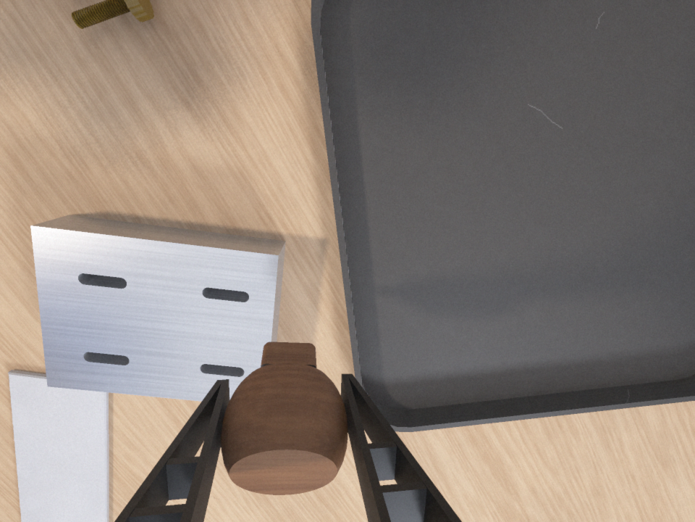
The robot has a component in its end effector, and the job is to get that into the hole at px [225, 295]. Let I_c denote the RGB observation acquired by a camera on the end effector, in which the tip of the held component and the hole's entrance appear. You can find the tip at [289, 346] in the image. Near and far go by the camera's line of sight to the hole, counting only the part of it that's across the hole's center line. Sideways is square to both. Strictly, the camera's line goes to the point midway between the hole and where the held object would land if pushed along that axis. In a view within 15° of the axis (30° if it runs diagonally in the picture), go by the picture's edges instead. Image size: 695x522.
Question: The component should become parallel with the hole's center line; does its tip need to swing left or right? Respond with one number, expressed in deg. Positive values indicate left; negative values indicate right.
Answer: -7

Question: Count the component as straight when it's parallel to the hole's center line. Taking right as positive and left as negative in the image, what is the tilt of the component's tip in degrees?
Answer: -7°

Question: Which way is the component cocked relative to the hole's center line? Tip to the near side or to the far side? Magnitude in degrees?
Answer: near side, 3 degrees

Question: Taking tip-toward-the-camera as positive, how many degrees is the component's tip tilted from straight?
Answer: 3 degrees

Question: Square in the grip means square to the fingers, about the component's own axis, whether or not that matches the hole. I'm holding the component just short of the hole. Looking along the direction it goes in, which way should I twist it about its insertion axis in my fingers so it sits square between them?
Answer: Counterclockwise

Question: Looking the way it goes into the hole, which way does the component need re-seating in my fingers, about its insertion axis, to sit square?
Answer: Counterclockwise

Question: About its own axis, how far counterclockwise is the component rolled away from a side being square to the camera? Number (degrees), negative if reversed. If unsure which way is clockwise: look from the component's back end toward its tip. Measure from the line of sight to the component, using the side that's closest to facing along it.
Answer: -1
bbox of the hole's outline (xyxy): [202, 286, 249, 302]
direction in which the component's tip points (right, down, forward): [-0.11, -0.39, 0.91]
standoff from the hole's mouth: 24.3 mm
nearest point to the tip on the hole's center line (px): [203, 326]
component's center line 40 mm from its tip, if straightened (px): [267, 444]
